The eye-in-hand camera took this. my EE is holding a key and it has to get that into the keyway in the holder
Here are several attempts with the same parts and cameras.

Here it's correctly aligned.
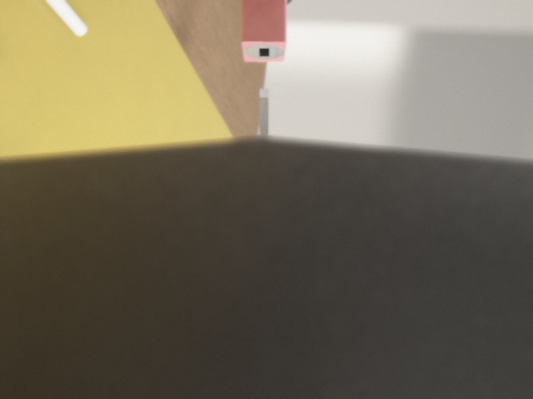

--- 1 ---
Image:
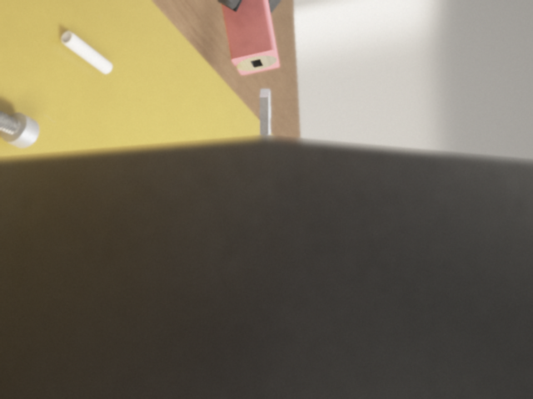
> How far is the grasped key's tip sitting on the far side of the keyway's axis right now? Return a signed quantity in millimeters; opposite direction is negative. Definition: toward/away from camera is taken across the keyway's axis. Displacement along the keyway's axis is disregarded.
-0.7
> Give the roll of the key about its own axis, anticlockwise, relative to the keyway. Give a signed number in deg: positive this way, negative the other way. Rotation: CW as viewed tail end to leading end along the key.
-1.5
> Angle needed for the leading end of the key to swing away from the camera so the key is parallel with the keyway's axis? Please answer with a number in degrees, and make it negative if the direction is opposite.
-0.7
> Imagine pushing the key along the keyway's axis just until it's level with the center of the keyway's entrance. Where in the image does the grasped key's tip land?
(260, 61)

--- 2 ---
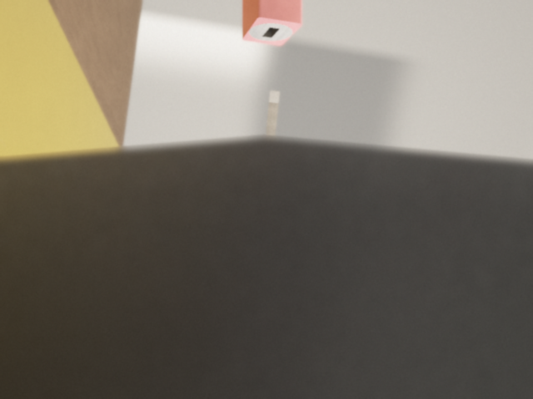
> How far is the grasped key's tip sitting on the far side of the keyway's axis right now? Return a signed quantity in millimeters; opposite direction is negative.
-2.8
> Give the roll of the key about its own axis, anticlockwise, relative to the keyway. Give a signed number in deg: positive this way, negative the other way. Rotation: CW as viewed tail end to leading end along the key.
18.5
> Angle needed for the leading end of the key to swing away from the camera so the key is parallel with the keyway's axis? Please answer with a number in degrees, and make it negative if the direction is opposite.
17.1
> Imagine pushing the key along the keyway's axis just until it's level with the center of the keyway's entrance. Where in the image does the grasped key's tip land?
(275, 28)

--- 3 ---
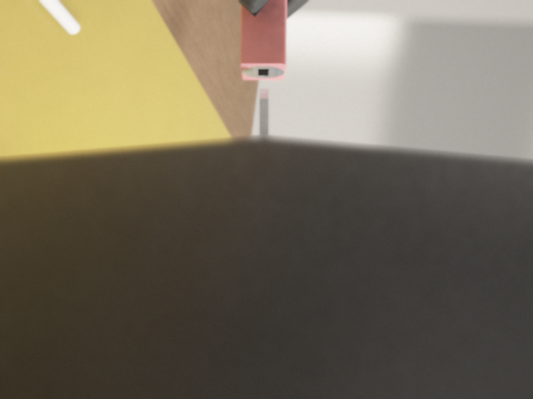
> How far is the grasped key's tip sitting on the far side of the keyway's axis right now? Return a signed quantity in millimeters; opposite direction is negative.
-2.8
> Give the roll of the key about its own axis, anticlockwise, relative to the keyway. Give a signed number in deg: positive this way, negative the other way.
0.7
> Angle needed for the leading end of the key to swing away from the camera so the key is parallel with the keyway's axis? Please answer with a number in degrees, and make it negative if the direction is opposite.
7.6
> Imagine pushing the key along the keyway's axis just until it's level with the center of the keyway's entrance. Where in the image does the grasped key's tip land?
(264, 69)

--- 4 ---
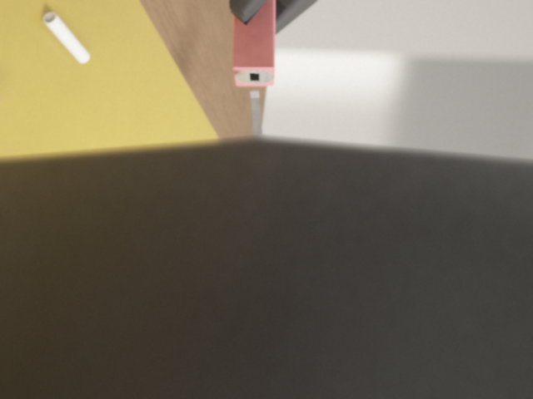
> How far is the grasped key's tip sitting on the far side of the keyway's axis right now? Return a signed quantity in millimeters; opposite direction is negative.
-3.2
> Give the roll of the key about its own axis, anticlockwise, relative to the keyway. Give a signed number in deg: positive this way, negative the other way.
0.0
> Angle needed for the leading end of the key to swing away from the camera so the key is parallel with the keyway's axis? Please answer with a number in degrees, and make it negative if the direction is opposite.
-2.5
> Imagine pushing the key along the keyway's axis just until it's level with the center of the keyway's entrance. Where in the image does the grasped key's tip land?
(254, 73)

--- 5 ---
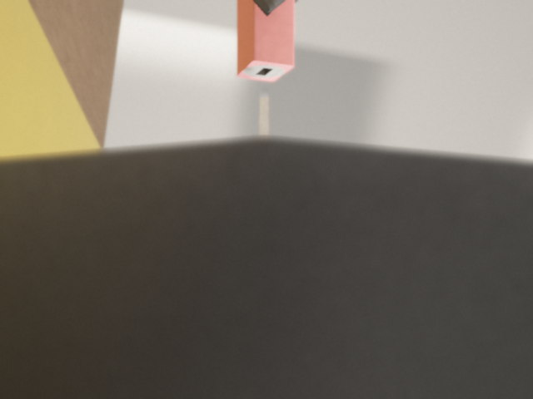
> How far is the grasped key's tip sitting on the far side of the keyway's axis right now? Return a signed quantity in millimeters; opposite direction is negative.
0.1
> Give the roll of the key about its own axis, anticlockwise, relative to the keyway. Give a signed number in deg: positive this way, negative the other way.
20.9
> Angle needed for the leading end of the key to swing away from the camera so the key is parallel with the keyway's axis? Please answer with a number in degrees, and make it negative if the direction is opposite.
0.0
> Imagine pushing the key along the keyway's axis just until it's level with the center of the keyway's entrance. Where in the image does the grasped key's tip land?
(264, 71)

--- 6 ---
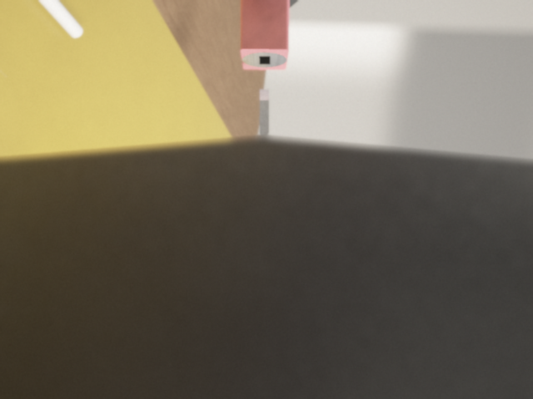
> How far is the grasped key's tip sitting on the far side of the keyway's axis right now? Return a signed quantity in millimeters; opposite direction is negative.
1.9
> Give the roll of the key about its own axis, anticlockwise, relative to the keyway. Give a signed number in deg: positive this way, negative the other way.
0.0
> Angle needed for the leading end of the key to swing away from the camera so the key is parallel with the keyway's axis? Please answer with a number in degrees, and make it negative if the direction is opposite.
13.1
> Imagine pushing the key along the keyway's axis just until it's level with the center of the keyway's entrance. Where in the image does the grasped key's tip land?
(264, 62)

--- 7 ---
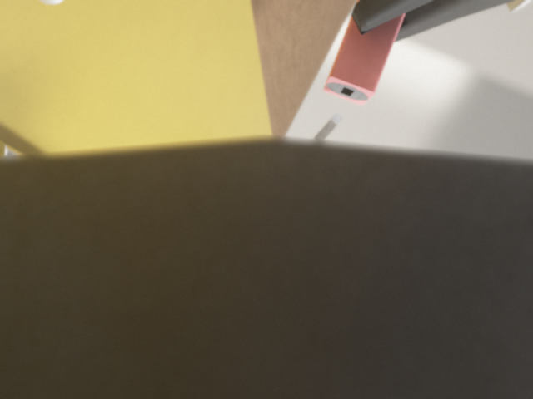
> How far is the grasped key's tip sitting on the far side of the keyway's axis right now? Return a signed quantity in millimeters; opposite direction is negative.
4.7
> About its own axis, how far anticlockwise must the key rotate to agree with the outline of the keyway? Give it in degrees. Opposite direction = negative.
1.3
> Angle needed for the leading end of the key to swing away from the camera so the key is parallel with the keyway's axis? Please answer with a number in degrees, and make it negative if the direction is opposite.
0.4
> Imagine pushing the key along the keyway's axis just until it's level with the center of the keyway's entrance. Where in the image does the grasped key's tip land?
(346, 96)
